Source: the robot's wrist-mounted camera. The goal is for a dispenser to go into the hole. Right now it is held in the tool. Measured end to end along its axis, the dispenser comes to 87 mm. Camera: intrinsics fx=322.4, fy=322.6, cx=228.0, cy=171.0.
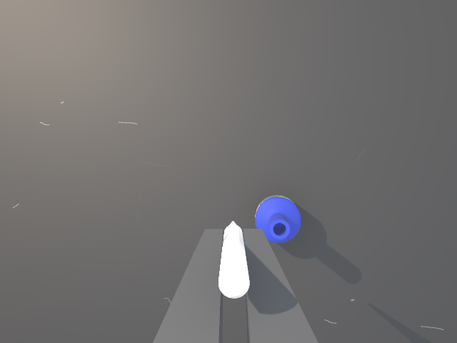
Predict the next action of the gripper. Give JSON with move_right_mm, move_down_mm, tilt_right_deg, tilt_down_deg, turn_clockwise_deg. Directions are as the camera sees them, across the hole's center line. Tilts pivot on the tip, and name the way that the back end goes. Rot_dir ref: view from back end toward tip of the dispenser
{"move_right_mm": 25.3, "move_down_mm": 9.6, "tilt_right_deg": -6, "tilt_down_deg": 0, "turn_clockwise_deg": 0}

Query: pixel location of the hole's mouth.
[279, 229]

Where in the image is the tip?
[233, 222]

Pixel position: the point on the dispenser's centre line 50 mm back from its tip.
[233, 246]

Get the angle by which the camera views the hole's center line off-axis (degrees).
11°

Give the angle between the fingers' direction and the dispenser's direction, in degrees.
31°

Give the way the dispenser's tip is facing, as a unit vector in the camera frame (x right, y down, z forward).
[0.01, -0.02, 1.00]

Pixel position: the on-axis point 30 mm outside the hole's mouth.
[282, 240]

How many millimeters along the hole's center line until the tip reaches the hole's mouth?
Hard to tell when looking along the axis: about 17 to 38 mm. A side view would help.

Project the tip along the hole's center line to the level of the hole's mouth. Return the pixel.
[238, 213]
